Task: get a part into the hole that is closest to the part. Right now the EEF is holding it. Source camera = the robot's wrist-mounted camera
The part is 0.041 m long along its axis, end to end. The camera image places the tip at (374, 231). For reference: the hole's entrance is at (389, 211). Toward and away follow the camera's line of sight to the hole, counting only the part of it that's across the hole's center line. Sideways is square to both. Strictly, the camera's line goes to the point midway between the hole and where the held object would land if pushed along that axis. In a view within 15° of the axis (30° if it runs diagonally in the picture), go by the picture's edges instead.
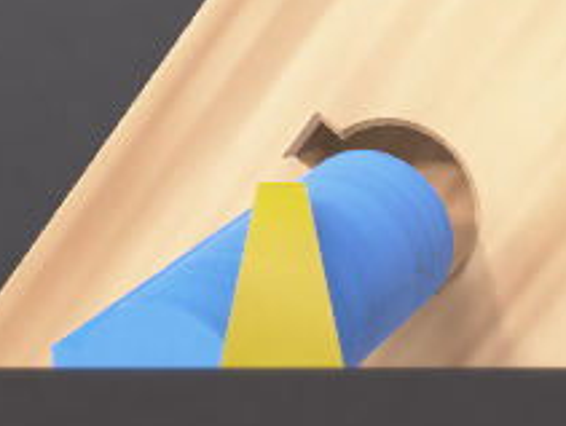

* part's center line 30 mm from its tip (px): (230, 348)
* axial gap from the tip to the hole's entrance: 3.9 mm
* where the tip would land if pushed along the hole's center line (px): (385, 225)
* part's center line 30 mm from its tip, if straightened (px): (268, 287)
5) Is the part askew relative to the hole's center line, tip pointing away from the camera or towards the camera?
towards
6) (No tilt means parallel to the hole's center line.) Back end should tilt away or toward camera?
toward
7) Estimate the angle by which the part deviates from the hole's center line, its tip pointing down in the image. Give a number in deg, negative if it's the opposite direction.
-6
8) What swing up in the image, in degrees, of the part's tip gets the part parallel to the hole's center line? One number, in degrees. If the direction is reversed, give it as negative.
-6
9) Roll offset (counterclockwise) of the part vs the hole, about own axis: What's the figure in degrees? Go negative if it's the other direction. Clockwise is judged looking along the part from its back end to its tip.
32
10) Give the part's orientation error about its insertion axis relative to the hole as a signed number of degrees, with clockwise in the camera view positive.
-32°
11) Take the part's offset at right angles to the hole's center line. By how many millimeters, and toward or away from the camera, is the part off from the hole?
1.1 mm away from the camera.
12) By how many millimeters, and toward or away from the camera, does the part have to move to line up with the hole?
1.1 mm toward the camera.
